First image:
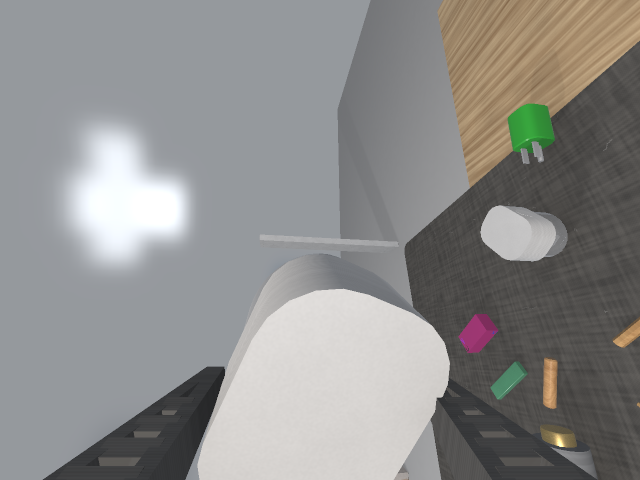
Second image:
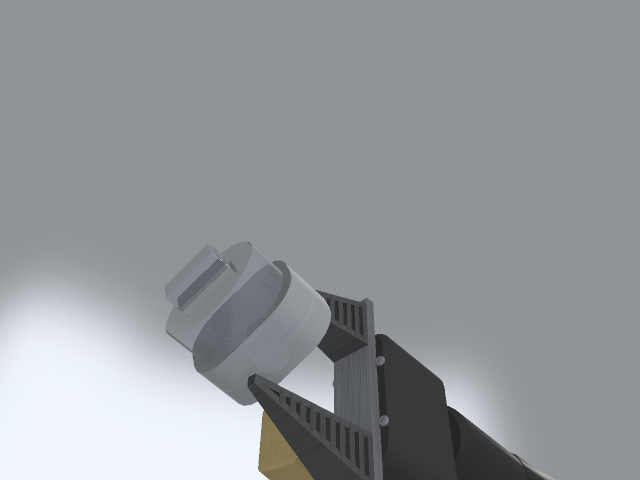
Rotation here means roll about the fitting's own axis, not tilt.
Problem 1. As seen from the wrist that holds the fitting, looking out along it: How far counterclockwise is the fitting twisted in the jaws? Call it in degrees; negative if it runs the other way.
-25.7

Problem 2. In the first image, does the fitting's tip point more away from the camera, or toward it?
Away
